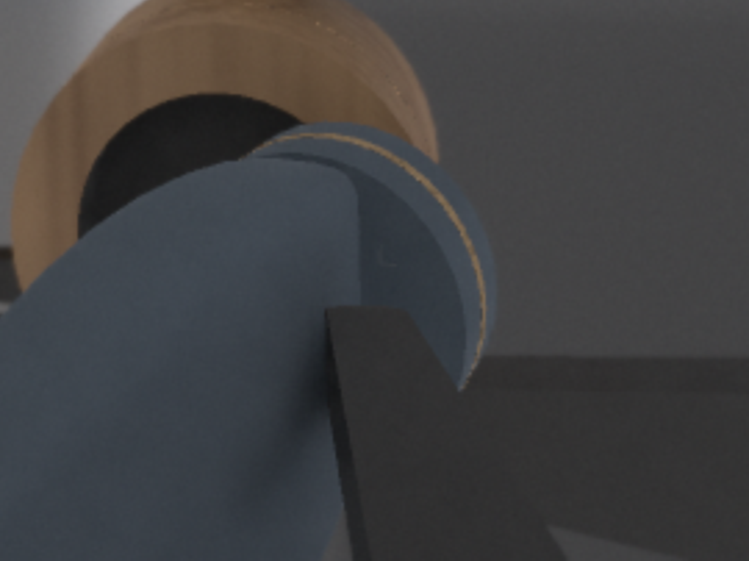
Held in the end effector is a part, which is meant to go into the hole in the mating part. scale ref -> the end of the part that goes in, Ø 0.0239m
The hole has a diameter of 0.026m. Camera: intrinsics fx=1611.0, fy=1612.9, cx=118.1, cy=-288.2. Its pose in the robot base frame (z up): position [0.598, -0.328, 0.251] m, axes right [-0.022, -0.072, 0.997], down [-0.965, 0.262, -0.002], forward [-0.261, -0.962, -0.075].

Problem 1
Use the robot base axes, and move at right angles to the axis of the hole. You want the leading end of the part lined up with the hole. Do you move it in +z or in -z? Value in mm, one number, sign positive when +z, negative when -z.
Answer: -12.1
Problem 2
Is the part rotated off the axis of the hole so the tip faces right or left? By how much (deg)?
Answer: Right, 16 degrees
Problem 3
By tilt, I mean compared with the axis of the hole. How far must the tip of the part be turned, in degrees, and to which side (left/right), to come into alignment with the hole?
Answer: 16 degrees, left
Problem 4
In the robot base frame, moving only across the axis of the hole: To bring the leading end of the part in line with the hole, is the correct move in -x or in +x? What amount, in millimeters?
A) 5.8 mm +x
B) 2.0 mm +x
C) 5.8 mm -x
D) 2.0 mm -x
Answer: D
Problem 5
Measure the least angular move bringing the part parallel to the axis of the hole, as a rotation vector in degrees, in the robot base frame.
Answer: [16, -4, 0]
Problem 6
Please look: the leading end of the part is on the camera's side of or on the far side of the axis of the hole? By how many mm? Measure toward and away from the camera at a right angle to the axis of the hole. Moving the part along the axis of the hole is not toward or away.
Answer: Camera's side, 4.3 mm
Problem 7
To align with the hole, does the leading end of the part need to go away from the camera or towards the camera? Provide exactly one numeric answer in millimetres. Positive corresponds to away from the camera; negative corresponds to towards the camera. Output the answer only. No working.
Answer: 4.3
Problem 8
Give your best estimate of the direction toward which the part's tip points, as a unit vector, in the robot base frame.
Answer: [-0.22, -0.90, 0.38]
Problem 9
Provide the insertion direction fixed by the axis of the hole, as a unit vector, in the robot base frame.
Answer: [-0.22, -0.97, 0.11]
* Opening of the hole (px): [220, 237]
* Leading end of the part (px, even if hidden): [355, 263]
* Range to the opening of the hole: 15.0 cm
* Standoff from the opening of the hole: 8.5 mm
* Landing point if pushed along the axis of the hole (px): [359, 226]
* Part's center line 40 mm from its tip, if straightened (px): [327, 523]
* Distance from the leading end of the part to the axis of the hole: 12.3 mm
